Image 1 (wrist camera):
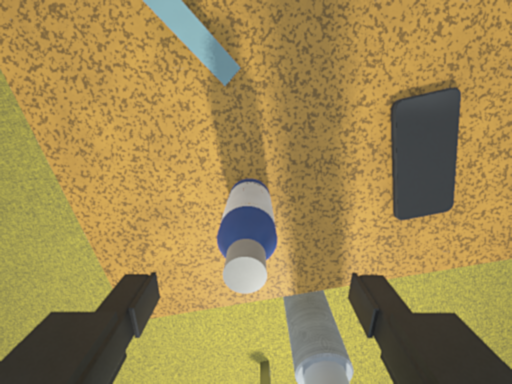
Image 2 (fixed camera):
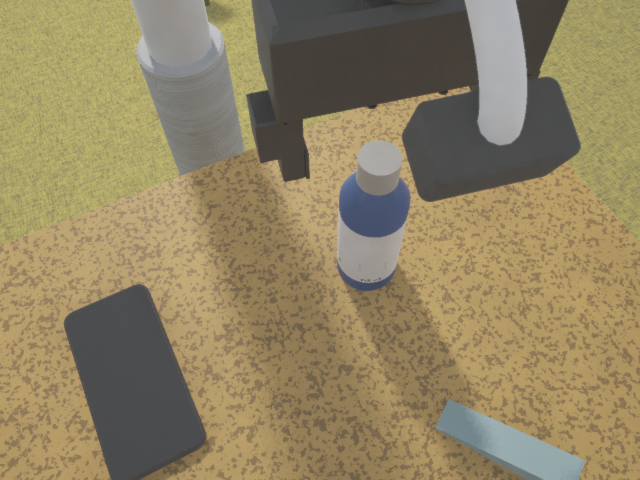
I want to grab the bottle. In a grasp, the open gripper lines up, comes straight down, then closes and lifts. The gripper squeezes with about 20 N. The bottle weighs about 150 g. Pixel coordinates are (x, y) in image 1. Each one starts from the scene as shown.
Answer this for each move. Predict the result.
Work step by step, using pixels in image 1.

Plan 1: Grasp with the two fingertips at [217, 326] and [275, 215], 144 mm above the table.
Way in: clear.
Between the pads: nothing. They close 3 mm short of it.
Answer: The fingers miss it, and close on air.

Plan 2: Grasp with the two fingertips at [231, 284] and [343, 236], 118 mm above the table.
Way in: clear.
The fingers overlap it by 22 mm from their tips.
They only catch its edge, so the first finger pushes it aside.
Answer: A finger catches its edge, and pushes it aside.

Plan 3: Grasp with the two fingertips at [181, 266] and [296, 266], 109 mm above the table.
Way in: clear.
The fingers overlap it by 31 mm from their tips.
They meet a corner or a slope.
That's too steep for friction to hold.
Answer: It slips out of the fingers as they lift.

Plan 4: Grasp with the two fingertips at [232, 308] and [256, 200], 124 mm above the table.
Way in: clear.
The fingers overlap it by 16 mm from their tips.
Width at the pads: 27 mm
Once gripped, the pads press on it head-on.
Weight: about 150 g
Center of mass: [248, 219], 2 mm horizontally from the middle of where it's gripped
The pads can hold that.
Answer: It's held firmly, and lifts cleanly.

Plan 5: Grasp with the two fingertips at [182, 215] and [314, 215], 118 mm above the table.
Way in: clear.
Between the pads: nothing. They close 10 mm to the side of it.
Answer: The fingers miss it, and close on air.
